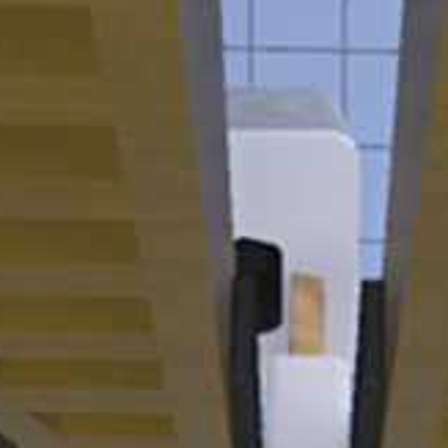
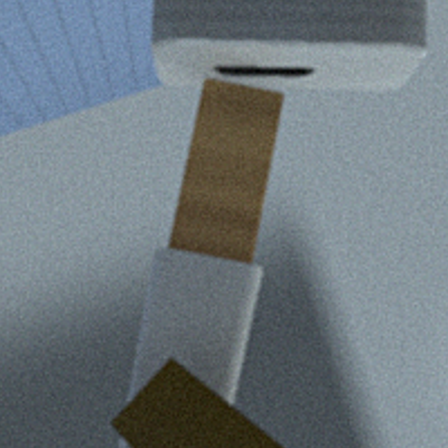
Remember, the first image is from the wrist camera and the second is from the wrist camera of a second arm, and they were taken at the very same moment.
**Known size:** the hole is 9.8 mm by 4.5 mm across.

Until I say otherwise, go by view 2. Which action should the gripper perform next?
Tilt the held item's rear end 10° right and 5° away from the camera, pivoting on its tip. Move the held item 2 mm right and 5 mm towards the camera. Then push it straight in.
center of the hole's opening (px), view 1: (257, 288)
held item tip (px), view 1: (307, 308)
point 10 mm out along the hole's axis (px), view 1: (263, 322)
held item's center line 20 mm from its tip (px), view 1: (306, 417)
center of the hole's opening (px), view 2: (263, 71)
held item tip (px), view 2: (244, 89)
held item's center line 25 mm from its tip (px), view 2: (195, 328)
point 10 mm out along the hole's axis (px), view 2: (262, 169)
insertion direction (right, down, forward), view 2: [0.01, -0.95, 0.30]
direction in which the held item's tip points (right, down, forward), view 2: [0.18, -0.91, 0.39]
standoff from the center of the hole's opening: 1 mm
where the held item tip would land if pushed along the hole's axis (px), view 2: (244, 79)
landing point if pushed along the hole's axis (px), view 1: (307, 305)

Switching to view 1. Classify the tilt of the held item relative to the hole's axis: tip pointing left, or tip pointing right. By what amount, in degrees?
right, 7°

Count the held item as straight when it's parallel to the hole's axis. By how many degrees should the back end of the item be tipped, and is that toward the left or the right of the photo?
7°, toward the right.
